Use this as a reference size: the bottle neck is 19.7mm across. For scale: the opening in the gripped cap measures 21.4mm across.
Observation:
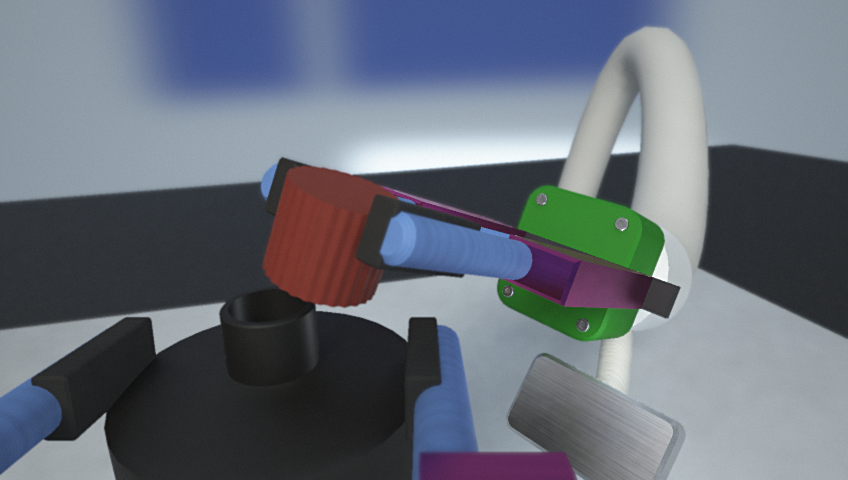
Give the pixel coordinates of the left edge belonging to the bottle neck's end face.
(219, 309)
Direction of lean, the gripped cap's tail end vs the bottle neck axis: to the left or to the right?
Right
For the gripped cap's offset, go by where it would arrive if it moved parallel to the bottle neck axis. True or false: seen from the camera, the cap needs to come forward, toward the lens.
True
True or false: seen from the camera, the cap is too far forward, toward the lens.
False
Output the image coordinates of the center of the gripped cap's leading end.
(321, 275)
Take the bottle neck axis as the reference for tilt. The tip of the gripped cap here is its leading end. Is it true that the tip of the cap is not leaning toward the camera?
Yes
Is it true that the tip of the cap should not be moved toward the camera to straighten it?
No
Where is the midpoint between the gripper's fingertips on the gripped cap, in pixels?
(322, 206)
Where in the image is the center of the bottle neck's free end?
(268, 304)
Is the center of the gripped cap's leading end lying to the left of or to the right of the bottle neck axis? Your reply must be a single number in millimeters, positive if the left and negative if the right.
-11.6
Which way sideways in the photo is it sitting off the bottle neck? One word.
right
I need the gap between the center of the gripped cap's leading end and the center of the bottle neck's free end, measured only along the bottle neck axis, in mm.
4.4 mm
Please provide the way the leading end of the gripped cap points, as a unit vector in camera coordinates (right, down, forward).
[-0.34, 0.88, 0.34]
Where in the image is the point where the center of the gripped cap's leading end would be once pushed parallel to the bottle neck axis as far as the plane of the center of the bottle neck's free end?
(322, 293)
